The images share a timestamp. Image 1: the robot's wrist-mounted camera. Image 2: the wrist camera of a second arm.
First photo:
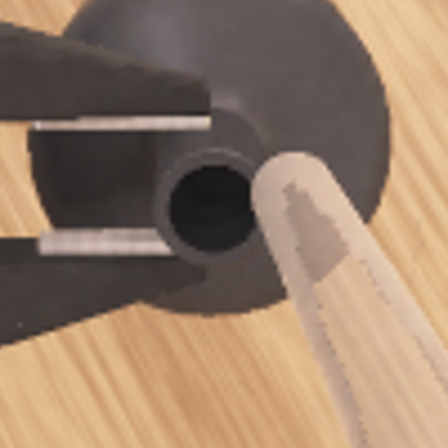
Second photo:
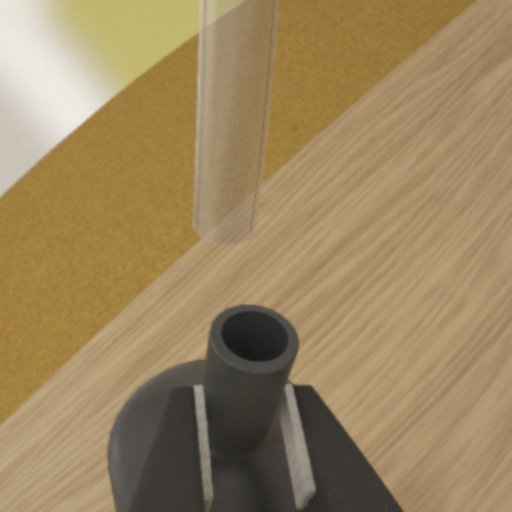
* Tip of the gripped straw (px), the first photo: (293, 193)
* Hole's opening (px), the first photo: (213, 209)
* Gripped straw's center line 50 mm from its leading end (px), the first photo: (355, 311)
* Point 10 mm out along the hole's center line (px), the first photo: (214, 227)
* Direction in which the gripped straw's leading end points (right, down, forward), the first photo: [-0.04, -0.36, 0.93]
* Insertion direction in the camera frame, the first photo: [0.01, -0.37, 0.93]
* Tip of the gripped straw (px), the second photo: (224, 227)
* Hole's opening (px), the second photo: (255, 335)
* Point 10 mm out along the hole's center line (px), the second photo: (264, 295)
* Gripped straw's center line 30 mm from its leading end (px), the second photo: (236, 53)
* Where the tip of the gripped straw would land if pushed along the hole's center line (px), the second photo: (215, 298)
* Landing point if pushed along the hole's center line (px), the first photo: (285, 164)
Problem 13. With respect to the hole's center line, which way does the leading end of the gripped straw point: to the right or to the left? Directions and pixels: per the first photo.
Left
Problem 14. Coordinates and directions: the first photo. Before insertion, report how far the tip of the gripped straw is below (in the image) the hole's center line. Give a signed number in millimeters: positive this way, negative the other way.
-6.4
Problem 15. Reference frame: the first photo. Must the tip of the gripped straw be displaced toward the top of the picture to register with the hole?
No
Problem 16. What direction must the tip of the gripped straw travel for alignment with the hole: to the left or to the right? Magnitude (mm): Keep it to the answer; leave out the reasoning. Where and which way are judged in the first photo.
Left, 9.8 mm
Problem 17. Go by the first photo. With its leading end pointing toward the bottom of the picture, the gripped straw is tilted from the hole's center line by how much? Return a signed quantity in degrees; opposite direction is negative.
1
